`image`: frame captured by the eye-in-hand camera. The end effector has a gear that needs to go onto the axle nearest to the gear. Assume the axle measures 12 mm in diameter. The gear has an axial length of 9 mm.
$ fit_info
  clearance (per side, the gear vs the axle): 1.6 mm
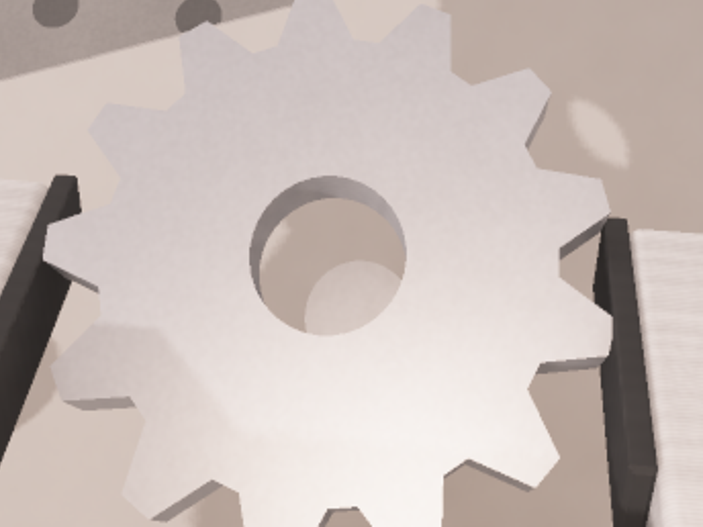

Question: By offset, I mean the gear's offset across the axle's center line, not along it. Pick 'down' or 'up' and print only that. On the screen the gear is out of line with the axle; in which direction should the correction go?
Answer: down
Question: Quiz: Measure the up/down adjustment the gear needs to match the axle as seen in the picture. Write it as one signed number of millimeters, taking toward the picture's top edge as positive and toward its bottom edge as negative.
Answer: -2.8 mm
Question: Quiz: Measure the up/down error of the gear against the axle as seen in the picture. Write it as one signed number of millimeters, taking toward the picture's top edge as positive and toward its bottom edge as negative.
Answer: +2.8 mm
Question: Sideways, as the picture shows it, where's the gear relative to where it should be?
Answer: Too far left
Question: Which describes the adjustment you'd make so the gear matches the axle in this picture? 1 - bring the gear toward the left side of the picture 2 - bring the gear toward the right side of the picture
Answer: 2
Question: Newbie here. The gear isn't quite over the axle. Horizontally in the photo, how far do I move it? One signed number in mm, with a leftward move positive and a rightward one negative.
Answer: -2.3 mm
